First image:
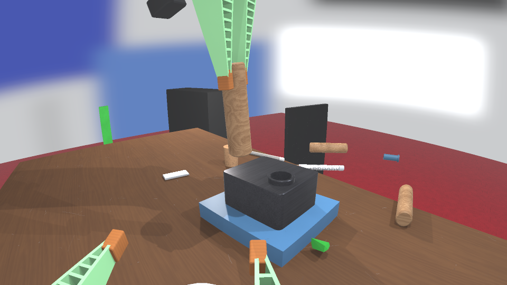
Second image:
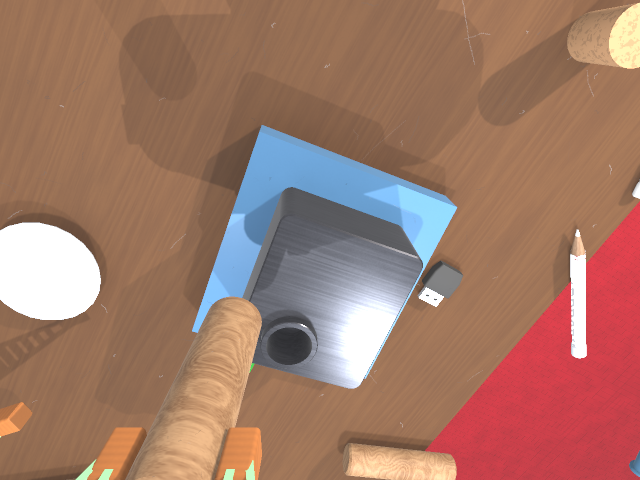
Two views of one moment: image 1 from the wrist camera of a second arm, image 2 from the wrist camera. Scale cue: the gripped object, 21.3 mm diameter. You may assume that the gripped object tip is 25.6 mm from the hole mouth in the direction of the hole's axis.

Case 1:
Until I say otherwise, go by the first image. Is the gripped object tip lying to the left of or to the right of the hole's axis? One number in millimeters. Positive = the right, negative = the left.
-38.7

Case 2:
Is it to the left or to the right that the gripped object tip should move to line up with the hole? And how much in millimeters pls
38.7 mm right

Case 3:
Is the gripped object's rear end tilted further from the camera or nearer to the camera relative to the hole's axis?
nearer

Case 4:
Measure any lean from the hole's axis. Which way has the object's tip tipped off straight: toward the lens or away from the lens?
Away from the lens, by 3°.

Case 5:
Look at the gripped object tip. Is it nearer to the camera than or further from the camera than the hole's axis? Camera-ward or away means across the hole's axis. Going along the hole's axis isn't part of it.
nearer

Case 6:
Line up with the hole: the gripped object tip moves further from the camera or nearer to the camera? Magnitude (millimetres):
7.2 mm further

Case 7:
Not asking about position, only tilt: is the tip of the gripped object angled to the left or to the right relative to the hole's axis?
right

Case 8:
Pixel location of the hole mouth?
x=281, y=175

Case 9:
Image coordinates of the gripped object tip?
x=240, y=153

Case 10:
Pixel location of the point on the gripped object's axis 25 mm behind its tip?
x=238, y=127

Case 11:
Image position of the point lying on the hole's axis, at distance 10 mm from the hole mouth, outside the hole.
x=281, y=166

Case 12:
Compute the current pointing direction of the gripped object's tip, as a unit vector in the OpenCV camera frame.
[0.07, 0.94, 0.33]

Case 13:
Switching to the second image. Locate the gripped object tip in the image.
x=235, y=318

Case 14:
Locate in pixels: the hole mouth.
x=289, y=346

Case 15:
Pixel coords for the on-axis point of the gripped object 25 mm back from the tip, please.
x=220, y=357

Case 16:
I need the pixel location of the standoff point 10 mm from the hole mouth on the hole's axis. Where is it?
x=289, y=360

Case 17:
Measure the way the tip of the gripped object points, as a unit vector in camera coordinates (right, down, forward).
[0.00, -0.36, 0.93]

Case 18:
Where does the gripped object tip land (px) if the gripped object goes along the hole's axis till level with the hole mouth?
x=241, y=286

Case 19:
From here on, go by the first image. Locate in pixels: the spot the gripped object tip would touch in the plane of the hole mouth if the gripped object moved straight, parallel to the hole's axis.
x=241, y=178

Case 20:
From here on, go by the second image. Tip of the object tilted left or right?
Right

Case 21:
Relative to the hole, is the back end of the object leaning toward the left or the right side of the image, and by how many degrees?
Toward the left side, 5 degrees
